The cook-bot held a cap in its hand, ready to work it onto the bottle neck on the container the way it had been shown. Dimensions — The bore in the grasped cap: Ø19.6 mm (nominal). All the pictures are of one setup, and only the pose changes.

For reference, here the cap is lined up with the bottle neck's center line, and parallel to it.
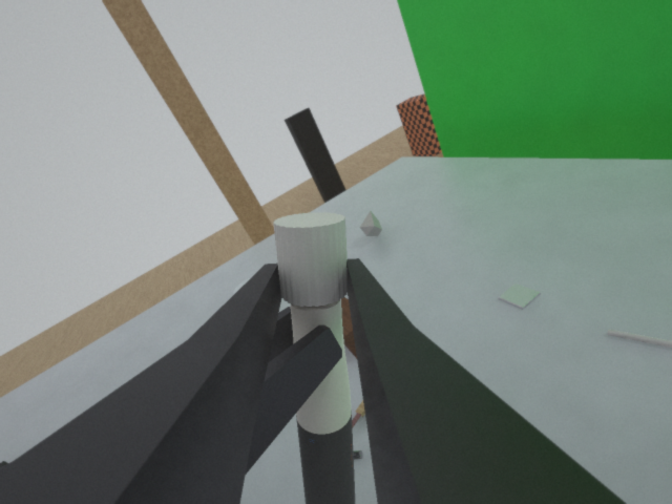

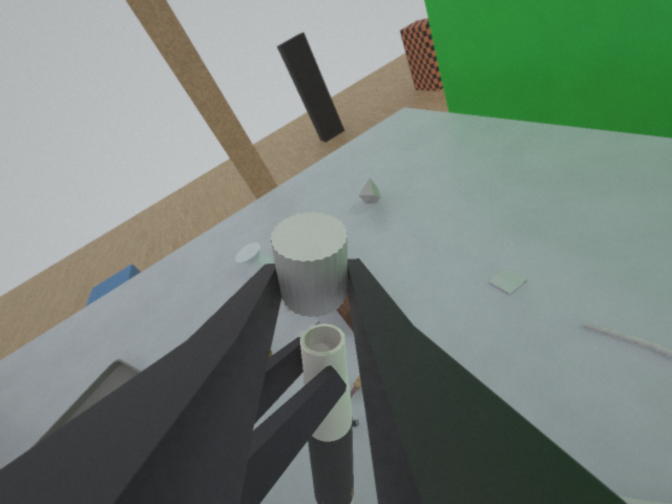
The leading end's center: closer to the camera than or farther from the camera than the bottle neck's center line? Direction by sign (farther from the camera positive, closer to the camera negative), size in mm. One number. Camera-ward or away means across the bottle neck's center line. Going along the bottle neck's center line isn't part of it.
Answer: -2

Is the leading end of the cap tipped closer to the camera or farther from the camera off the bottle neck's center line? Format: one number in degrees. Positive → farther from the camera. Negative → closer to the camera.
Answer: 15
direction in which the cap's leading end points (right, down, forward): [0.02, 0.74, 0.68]

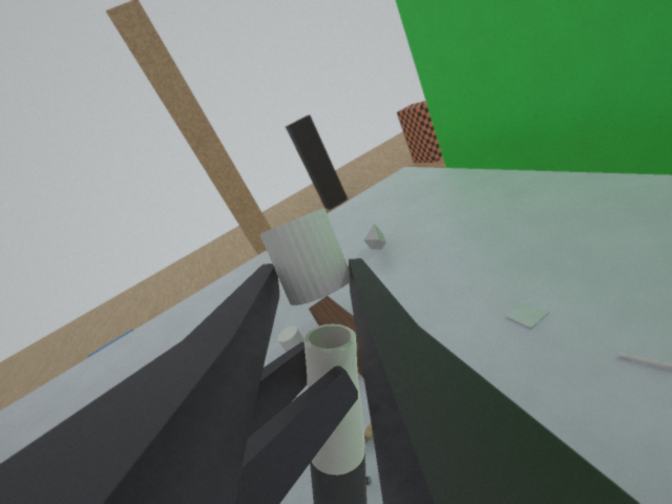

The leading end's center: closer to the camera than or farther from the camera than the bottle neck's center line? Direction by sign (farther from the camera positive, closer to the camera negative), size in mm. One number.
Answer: 5

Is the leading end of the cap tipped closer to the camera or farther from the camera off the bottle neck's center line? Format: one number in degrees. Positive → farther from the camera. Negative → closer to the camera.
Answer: -10
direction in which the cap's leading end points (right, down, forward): [0.37, 0.92, 0.11]

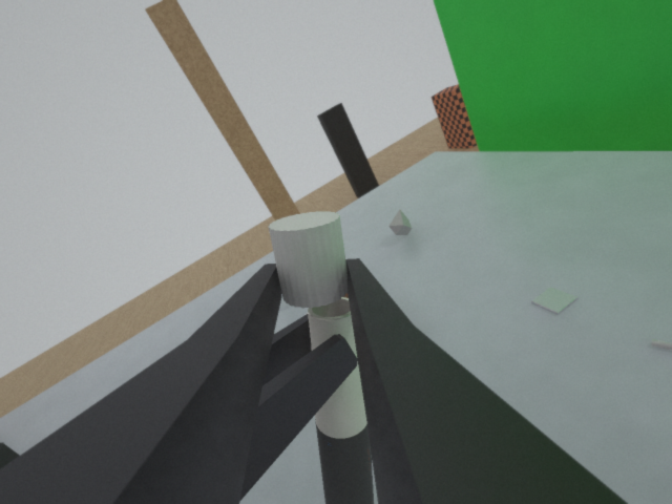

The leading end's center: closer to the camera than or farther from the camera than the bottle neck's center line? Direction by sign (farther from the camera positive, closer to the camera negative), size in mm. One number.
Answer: -1

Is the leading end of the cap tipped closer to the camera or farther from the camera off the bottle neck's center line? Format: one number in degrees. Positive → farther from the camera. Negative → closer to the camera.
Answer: 1
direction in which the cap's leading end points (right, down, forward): [0.13, 0.94, 0.32]

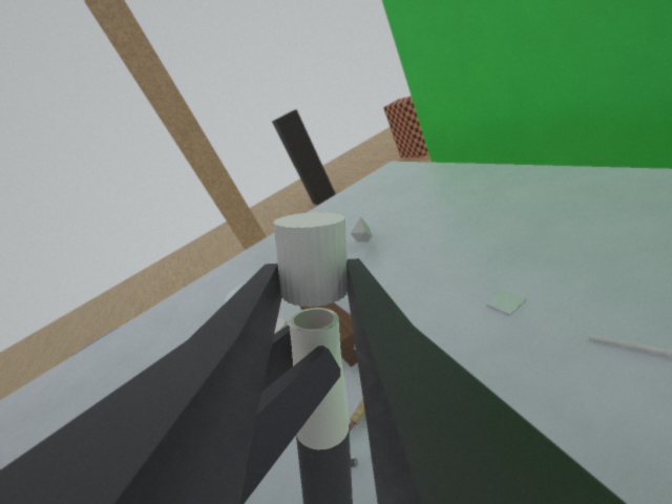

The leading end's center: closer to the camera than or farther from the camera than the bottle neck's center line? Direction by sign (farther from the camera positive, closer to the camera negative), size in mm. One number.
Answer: -2

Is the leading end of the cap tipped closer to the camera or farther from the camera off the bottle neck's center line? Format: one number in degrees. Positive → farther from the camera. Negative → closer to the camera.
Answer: 0
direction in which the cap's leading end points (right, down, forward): [0.05, 0.95, 0.30]
